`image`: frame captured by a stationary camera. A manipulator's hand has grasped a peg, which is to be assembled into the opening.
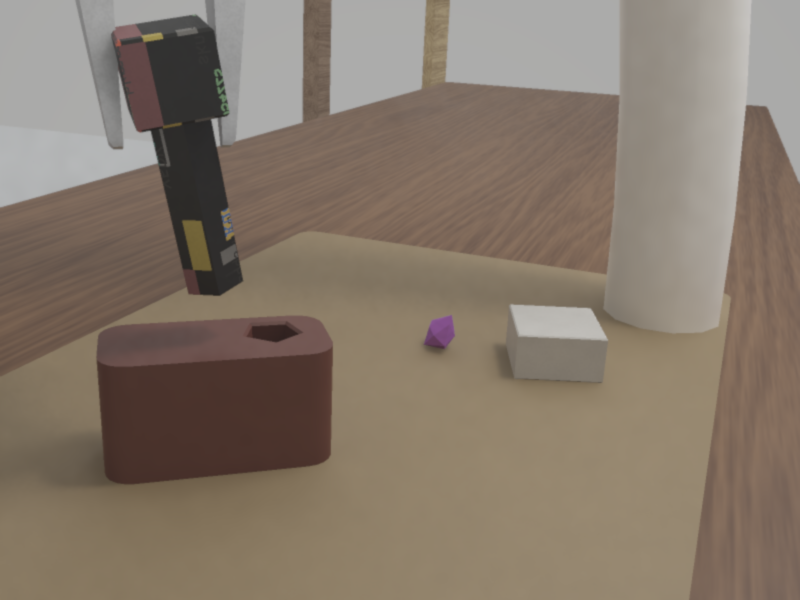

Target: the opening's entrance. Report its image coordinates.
[271, 330]
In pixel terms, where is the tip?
[214, 284]
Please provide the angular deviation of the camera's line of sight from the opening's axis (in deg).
68.7°
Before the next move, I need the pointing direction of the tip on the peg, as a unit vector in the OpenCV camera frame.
[0.09, 0.88, 0.47]
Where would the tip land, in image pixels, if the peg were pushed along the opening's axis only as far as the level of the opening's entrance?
[215, 334]
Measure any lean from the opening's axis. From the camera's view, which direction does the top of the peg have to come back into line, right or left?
Right
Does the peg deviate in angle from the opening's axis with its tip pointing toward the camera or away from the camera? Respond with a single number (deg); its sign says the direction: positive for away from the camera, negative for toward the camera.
7.5
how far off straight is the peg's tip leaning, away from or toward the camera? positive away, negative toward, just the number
+7.5°
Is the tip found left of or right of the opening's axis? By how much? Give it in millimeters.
left, 19.8 mm
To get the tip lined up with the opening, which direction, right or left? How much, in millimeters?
right, 19.8 mm
